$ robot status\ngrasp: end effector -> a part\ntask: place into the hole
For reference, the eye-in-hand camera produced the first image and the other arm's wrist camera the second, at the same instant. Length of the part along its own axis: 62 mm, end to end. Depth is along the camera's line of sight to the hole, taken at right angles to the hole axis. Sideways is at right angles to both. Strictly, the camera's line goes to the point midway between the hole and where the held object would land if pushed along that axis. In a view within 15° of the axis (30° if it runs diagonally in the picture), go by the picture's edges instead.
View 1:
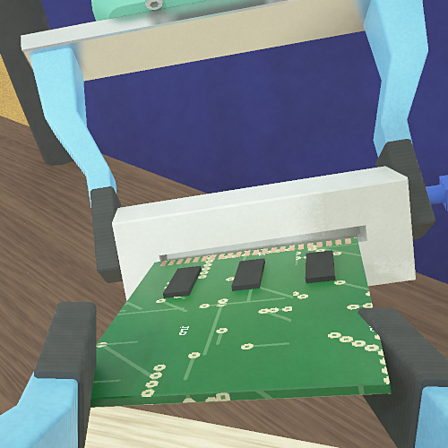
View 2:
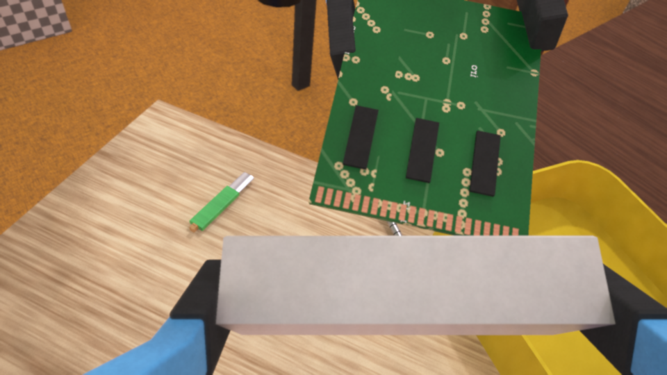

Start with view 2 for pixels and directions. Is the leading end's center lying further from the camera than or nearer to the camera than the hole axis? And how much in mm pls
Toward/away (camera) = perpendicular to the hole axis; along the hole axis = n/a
Nearer, 0.3 mm
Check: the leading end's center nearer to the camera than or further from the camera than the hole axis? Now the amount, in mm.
Nearer, 0.3 mm
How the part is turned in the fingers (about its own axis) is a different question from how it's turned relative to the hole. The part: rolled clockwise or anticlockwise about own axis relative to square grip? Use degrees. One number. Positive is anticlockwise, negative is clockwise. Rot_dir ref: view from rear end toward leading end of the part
14
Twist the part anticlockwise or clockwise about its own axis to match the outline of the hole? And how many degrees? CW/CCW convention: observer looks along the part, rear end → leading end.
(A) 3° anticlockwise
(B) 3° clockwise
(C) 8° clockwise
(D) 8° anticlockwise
B
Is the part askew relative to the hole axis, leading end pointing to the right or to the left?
Left
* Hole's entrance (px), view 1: (261, 248)
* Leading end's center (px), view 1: (251, 253)
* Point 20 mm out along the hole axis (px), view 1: (274, 277)
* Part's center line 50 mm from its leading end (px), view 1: (221, 356)
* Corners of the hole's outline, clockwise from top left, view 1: (159, 255), (365, 225), (367, 240), (161, 270)
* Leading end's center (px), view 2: (416, 226)
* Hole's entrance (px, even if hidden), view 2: (403, 250)
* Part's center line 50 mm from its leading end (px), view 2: (445, 36)
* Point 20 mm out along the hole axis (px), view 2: (398, 163)
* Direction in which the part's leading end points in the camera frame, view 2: [-0.21, 0.91, -0.35]
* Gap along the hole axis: 4.9 mm
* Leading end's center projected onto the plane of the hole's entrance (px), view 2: (417, 249)
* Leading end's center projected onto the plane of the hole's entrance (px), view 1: (248, 247)
